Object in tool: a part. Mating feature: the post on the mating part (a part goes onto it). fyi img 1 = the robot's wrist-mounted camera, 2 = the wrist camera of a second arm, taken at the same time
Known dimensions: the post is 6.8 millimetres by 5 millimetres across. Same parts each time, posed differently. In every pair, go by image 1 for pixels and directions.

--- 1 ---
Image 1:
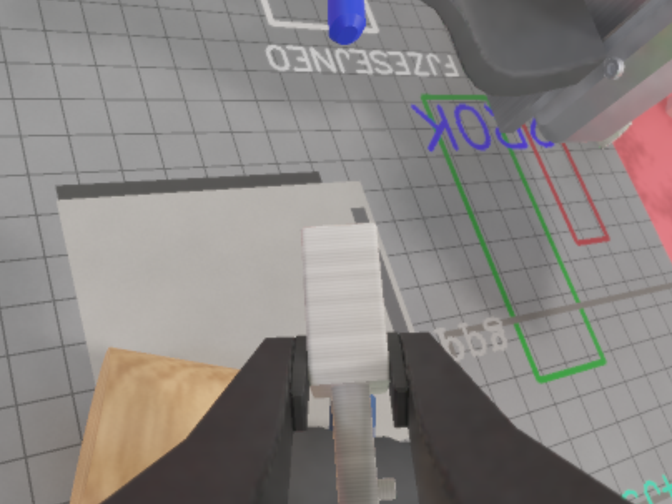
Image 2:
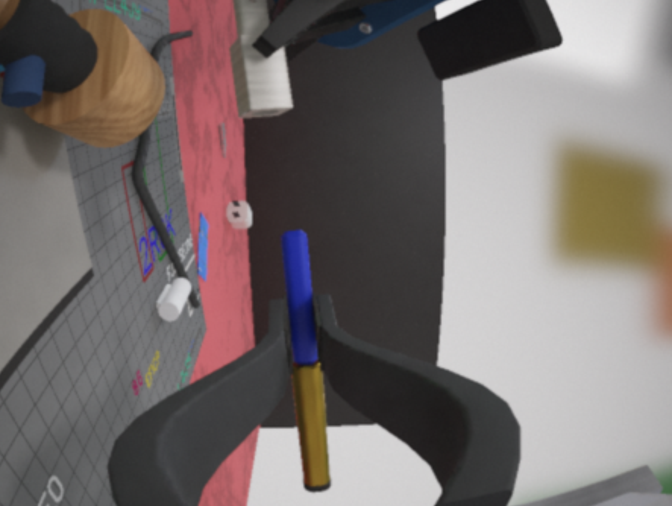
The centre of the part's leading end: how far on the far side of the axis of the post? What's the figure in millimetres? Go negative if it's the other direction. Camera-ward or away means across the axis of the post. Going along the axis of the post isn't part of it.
+3.6
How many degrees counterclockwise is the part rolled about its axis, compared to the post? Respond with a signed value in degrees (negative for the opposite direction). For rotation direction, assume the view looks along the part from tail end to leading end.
+25
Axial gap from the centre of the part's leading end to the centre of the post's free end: 32.7 mm

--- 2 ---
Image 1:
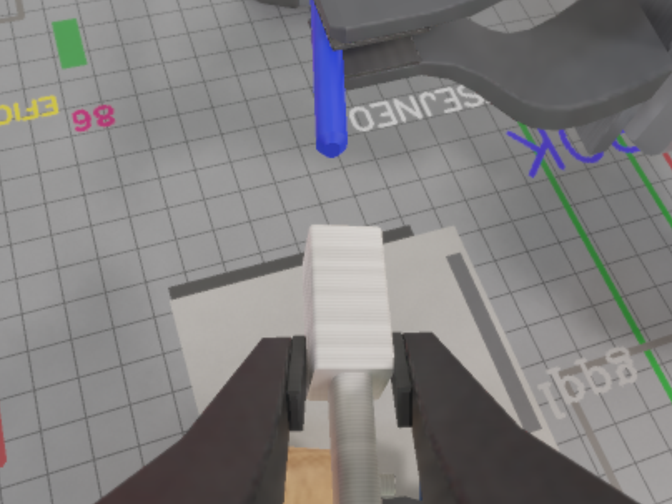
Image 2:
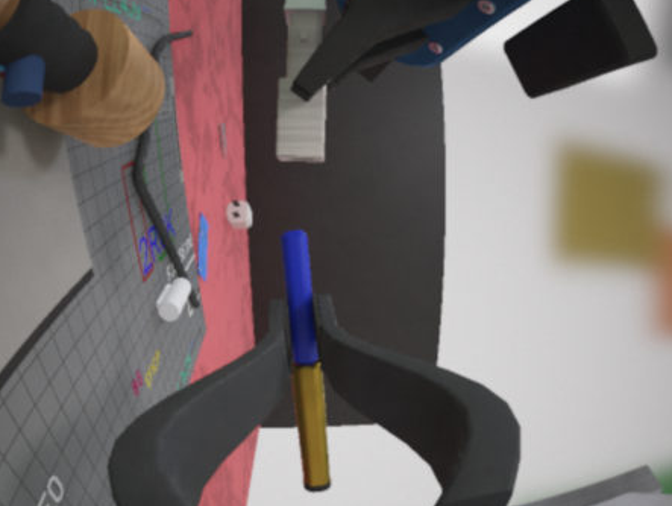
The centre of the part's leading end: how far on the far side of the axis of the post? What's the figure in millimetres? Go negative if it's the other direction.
-3.7
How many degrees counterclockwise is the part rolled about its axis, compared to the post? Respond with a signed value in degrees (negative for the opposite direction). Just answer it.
-4
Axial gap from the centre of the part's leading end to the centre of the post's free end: 18.9 mm
